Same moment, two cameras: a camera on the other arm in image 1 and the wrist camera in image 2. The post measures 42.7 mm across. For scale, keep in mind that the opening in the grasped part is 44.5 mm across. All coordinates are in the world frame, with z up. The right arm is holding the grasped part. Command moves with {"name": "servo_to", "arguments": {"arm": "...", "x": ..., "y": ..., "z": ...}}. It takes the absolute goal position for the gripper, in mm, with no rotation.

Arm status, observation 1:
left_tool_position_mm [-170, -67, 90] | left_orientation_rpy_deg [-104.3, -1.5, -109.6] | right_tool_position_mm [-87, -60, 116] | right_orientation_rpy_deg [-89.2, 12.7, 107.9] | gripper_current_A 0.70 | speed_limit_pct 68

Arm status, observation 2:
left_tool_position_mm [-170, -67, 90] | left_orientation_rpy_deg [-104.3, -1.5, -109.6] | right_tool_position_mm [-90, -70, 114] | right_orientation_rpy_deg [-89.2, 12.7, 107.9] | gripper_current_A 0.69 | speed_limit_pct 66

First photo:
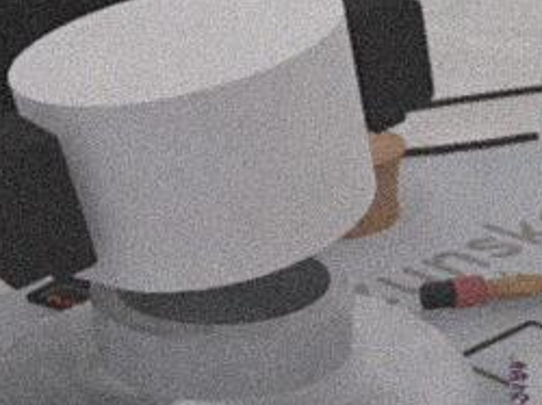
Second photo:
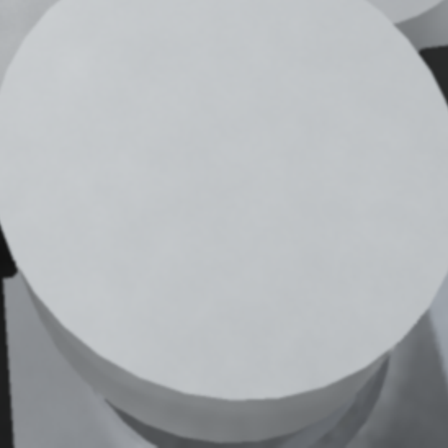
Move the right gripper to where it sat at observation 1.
{"name": "servo_to", "arguments": {"arm": "right", "x": -87, "y": -60, "z": 116}}
